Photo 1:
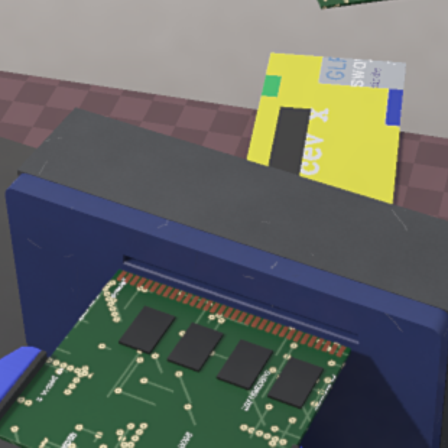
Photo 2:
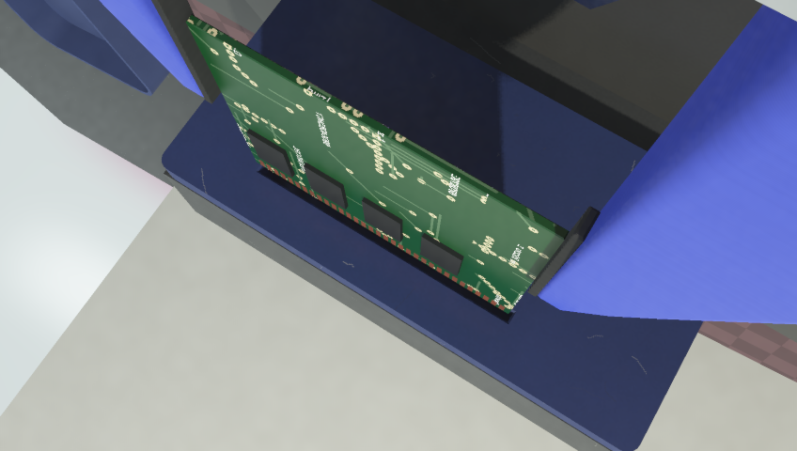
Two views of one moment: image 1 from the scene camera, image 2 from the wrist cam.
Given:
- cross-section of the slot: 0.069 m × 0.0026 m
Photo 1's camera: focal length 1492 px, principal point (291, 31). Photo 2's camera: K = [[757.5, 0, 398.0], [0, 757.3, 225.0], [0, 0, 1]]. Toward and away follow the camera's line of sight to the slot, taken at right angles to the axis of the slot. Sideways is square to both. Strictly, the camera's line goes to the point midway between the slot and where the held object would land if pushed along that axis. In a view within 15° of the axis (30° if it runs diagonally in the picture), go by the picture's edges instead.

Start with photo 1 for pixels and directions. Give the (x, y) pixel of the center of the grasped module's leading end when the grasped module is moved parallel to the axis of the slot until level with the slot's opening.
(239, 299)
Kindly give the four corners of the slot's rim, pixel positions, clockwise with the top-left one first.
(125, 256), (356, 335), (356, 342), (125, 263)
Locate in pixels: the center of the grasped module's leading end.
(232, 309)
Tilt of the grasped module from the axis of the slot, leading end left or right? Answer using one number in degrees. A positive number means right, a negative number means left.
0
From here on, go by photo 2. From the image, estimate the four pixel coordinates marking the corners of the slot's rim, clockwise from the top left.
(265, 163), (512, 311), (506, 321), (259, 171)
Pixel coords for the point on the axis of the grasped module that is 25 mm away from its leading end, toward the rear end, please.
(376, 197)
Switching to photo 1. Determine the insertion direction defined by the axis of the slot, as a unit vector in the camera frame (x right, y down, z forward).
[0.42, -0.53, 0.74]
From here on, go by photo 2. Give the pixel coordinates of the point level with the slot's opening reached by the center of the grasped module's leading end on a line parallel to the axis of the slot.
(381, 238)
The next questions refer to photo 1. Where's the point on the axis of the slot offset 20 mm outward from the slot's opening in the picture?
(202, 349)
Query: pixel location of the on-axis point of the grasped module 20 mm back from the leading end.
(196, 361)
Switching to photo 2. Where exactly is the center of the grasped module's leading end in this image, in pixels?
(380, 233)
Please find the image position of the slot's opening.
(382, 239)
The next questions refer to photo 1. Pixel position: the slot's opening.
(237, 298)
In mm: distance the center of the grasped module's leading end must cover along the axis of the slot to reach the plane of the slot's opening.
4 mm
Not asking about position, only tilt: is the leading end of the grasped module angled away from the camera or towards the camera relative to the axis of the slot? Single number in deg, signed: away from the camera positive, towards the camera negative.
0
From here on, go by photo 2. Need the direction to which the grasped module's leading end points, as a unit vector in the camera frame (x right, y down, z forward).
[0.01, 0.29, 0.96]
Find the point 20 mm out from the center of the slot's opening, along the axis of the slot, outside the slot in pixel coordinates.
(380, 213)
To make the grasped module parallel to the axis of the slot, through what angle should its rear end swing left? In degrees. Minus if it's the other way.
0
